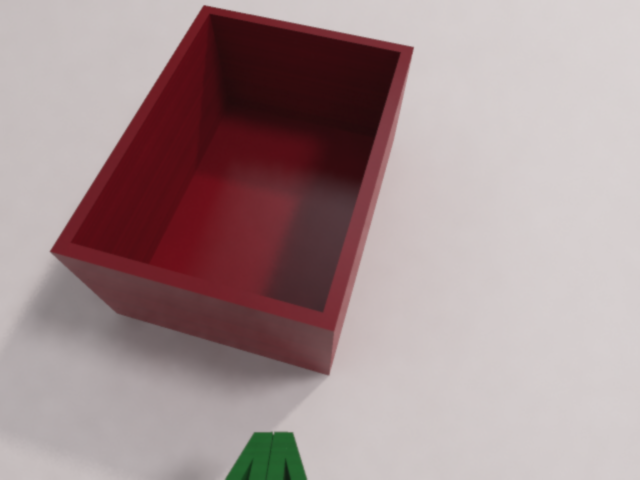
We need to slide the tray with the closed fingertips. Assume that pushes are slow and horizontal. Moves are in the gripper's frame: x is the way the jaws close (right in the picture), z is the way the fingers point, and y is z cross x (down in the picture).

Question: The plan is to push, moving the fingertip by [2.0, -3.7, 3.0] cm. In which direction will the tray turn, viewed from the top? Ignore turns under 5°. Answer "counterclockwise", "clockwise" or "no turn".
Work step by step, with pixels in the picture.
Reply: The push goes from [273, 441] to [351, 260].
In the picture, it goes mostly up.
The center of mass is at [265, 190]. Projected to the push's height, it's at [258, 151].
The push's line passes right of the center of mass.
Pushing up, right of the center of mass, turns it counterclockwise.
Answer: counterclockwise
